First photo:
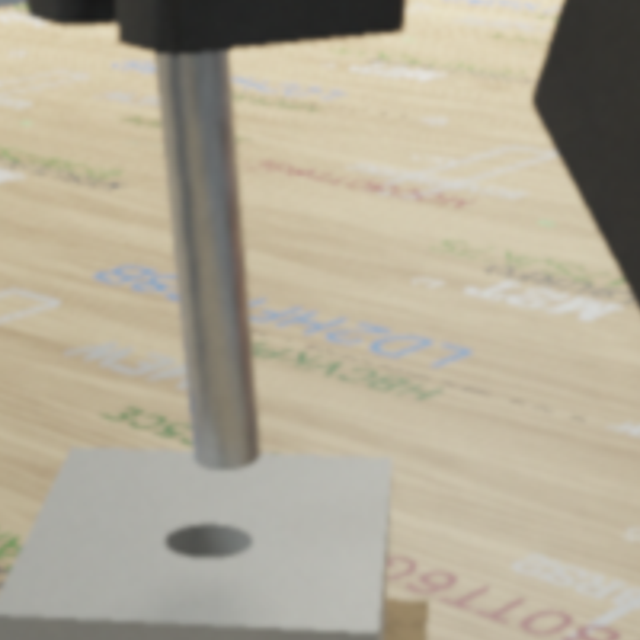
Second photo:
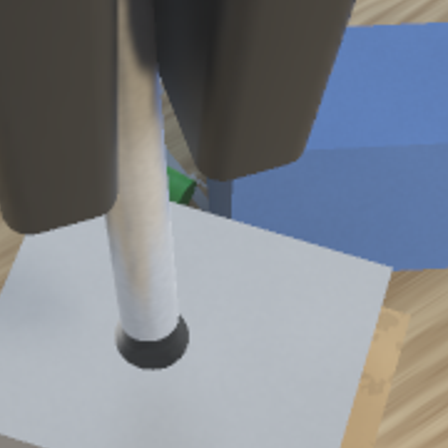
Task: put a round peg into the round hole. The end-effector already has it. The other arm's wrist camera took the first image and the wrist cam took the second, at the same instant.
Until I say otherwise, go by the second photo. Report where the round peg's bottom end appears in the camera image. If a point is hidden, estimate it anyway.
(149, 316)

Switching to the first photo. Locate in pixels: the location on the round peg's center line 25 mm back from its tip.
(200, 143)

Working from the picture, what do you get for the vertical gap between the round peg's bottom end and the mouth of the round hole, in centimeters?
0.74 cm

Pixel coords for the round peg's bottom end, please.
(227, 455)

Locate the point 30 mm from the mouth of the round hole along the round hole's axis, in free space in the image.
(208, 164)

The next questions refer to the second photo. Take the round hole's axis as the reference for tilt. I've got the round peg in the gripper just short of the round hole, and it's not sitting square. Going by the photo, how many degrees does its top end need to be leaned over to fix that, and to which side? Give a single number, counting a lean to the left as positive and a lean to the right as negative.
-5°

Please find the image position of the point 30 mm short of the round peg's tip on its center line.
(124, 98)

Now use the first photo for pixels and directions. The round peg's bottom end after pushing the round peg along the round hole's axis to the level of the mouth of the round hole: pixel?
(227, 541)

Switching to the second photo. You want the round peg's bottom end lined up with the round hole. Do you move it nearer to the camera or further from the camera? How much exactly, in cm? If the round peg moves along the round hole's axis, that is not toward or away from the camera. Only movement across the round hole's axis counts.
Further, 0.15 cm

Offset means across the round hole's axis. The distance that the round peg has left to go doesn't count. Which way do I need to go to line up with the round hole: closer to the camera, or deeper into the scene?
Deeper into the scene.

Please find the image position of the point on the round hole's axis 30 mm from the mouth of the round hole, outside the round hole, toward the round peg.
(160, 169)

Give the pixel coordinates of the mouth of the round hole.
(151, 336)

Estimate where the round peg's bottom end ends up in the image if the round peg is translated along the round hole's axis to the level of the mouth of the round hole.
(147, 349)

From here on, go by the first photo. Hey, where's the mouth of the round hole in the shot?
(208, 540)

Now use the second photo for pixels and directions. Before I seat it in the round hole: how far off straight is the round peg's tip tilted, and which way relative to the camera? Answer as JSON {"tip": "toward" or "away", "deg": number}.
{"tip": "toward", "deg": 6}

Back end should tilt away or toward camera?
toward

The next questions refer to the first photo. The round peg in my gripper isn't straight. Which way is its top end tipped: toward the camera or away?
Toward the camera.

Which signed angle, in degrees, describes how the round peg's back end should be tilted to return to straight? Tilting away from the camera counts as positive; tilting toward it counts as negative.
+6°
